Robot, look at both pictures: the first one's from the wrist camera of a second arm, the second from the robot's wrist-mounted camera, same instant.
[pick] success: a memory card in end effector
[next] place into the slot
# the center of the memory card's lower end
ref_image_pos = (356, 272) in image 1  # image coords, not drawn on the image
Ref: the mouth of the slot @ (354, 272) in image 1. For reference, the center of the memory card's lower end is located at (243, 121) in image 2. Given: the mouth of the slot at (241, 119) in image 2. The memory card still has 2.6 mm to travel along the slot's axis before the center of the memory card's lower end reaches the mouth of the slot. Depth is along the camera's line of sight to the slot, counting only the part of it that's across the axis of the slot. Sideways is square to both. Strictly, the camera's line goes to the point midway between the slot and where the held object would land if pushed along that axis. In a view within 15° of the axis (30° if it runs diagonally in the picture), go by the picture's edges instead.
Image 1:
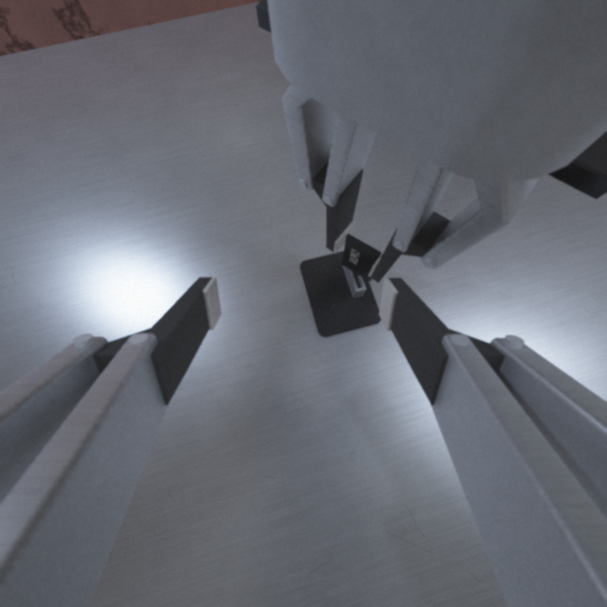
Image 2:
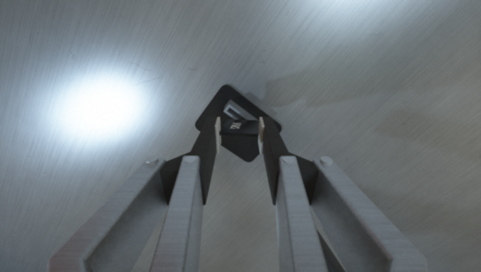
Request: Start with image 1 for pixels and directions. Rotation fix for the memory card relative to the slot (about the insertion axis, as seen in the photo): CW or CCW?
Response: CW

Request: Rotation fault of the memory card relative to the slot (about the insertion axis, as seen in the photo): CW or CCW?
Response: CCW

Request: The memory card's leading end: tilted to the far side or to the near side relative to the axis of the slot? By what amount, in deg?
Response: near side, 7°

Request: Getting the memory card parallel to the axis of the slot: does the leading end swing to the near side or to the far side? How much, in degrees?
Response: far side, 7°

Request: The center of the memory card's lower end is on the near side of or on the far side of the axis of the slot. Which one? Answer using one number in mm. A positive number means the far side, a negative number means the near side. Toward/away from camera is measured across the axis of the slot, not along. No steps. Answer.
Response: -1

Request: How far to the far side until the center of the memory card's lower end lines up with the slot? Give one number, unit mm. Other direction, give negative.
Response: +1

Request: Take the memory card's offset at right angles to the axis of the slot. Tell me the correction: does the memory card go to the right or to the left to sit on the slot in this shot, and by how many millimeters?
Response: To the left, 1 millimeter

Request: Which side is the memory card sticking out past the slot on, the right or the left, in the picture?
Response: right
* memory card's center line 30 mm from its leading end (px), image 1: (363, 245)
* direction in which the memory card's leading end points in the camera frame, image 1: [0.03, 0.45, 0.89]
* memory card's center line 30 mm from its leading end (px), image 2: (238, 133)
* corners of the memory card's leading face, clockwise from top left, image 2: (227, 119), (259, 120), (259, 123), (227, 121)
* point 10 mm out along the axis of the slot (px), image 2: (241, 123)
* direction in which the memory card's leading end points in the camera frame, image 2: [0.10, -0.33, 0.94]
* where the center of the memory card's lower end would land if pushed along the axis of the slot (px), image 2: (243, 119)
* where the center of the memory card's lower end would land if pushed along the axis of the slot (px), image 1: (356, 273)
